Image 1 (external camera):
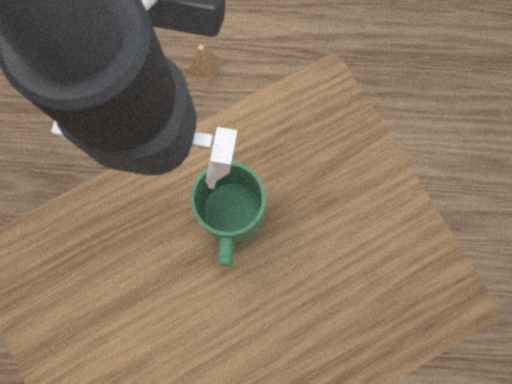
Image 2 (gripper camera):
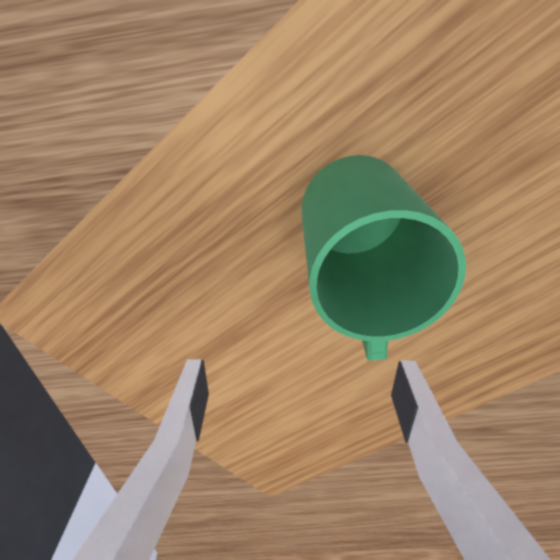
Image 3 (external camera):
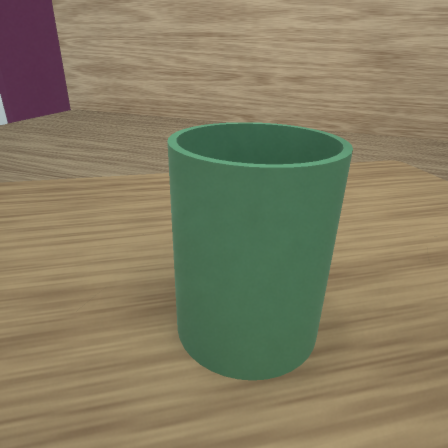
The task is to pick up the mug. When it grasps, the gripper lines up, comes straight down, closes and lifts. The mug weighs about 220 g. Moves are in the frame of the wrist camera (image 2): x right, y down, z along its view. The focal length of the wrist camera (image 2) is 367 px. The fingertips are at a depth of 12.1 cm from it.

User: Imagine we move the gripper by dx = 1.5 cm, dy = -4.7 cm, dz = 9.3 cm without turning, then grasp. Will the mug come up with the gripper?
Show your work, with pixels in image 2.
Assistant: Open fingertips: (264, 254) and (370, 254)
Their height above the table: 5.9 cm
Way in: clear.
The fingers overlap it by 4.0 cm from their tips.
Width at the pads: 0.6 cm
Once gripped, the pads press on it about 10° from head-on.
Weight: about 220 g
Center of mass: (364, 243), 3.5 cm horizontally from the middle of where it's gripped
The pads can hold that.
Answer: Yes

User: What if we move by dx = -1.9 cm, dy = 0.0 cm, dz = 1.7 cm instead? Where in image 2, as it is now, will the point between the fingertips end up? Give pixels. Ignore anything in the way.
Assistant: (247, 365)

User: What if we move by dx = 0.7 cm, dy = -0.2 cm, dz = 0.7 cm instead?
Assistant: (318, 365)
